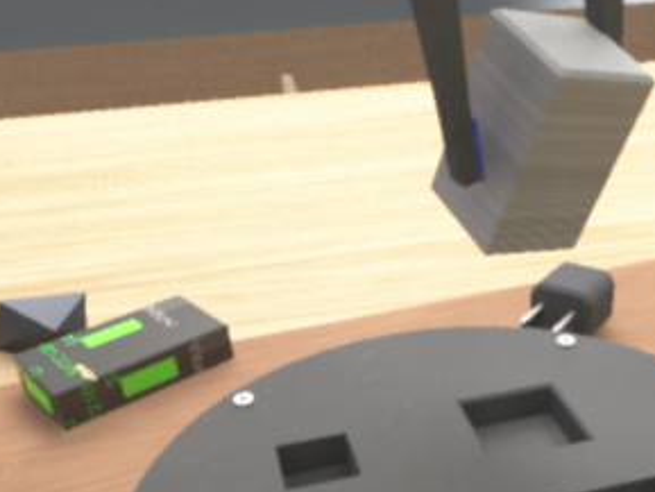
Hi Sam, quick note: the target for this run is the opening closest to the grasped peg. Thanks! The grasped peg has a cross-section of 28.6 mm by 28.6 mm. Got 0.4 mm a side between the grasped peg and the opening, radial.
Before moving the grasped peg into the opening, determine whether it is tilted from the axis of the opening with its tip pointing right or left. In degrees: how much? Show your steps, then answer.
Tip at (500, 222)
30 mm back along its center line: (544, 115)
If it were straight, that would be at (501, 102)
The difference has a component of 43.0 px right
At about 4.24 px/mm, that's 43.0 / 4.24 = 10.1 mm
Its rear end leans asin(10.1 / 30) = 20° that way, so its tip points left
Answer: 20° left

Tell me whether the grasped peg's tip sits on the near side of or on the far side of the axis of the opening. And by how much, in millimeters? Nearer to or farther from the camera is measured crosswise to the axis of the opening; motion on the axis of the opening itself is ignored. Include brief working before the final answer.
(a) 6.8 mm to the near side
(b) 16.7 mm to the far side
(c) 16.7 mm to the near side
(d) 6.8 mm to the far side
Tip at (500, 222), opening at (523, 419)
Gap along the axis ≈ 57.4 mm
Pushed straight in, it lands at (498, 405)
Its miss has a component of 13.1 px to the far side
Scale that way ≈ 1.94 px/mm
Offset = 13.1 / 1.94 = 6.8 mm
Answer: d

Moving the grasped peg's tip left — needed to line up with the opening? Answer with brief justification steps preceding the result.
Tip at (500, 222), opening at (523, 419)
Gap along the axis ≈ 57.4 mm
Pushed straight in, it lands at (498, 405)
Its miss has a component of 25.4 px left
Scale that way ≈ 3.42 px/mm
Offset = 25.4 / 3.42 = 7.4 mm
Answer: no

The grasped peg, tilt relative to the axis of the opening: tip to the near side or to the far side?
far side

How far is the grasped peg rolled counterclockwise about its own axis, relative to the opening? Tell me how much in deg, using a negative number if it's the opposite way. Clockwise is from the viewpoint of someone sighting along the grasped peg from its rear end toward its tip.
+14

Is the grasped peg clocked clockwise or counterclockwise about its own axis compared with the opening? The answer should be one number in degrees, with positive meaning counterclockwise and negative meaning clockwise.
+14
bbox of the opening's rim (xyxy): [459, 384, 591, 458]
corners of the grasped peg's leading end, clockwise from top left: (434, 193), (513, 191), (566, 250), (485, 256)
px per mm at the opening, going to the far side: 2.0
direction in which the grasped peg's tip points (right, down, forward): [-0.30, 0.68, 0.67]
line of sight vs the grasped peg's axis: 62°
